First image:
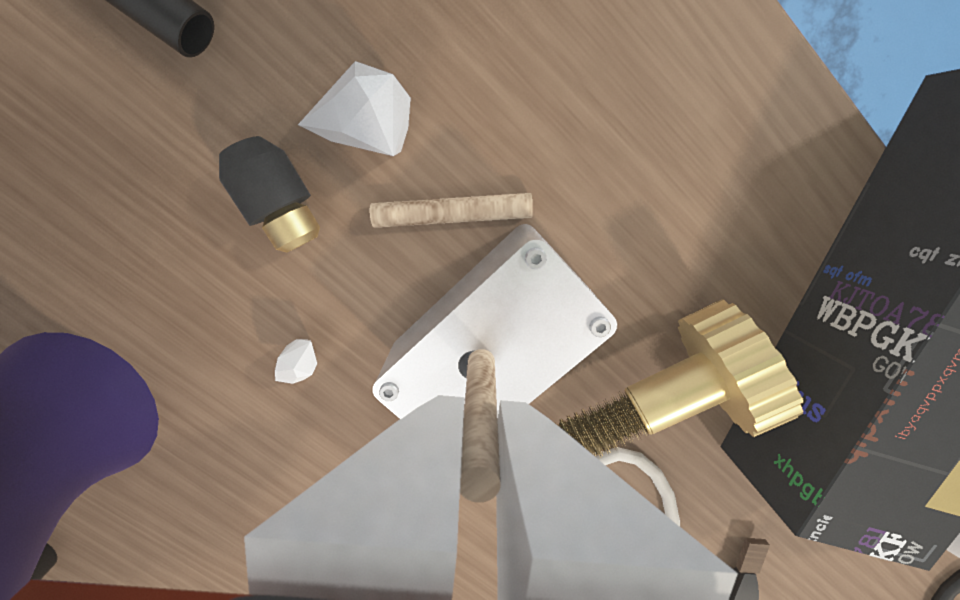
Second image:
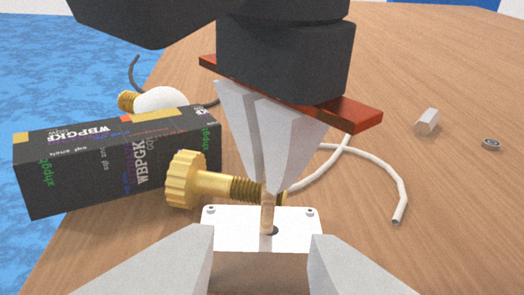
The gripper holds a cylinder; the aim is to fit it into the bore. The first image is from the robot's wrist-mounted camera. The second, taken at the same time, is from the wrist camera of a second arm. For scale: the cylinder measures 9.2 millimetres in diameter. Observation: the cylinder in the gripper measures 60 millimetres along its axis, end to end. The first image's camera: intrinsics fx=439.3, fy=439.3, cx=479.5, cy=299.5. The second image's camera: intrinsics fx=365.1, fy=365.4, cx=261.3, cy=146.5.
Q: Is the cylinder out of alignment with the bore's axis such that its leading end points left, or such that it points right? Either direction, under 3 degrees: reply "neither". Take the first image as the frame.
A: neither
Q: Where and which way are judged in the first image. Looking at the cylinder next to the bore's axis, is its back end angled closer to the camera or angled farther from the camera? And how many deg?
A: 0.0 degrees
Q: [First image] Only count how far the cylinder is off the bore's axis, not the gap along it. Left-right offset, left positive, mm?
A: -2.5 mm
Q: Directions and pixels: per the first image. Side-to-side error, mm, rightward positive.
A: 2.5 mm
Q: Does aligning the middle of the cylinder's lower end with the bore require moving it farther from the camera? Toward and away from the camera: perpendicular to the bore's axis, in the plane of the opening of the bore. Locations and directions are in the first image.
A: Yes
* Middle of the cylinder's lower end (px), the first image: (481, 361)
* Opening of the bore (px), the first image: (474, 365)
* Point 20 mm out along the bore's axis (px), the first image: (473, 395)
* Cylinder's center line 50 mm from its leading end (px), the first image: (479, 454)
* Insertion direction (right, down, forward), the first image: [0.00, -0.30, 0.95]
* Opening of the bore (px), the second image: (270, 229)
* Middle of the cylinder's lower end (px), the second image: (266, 229)
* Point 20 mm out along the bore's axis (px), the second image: (272, 205)
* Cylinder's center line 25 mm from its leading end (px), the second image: (268, 198)
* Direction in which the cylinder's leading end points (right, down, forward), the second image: [-0.06, 0.86, 0.50]
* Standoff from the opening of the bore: 0.2 mm
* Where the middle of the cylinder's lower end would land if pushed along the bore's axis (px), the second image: (265, 229)
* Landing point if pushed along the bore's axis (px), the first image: (481, 361)
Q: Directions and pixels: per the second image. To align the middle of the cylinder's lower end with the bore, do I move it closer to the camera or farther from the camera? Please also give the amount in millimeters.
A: Closer, 0.3 mm
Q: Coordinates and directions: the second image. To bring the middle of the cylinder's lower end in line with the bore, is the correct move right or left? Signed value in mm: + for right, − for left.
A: +3.0
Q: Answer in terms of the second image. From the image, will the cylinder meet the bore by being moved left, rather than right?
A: No
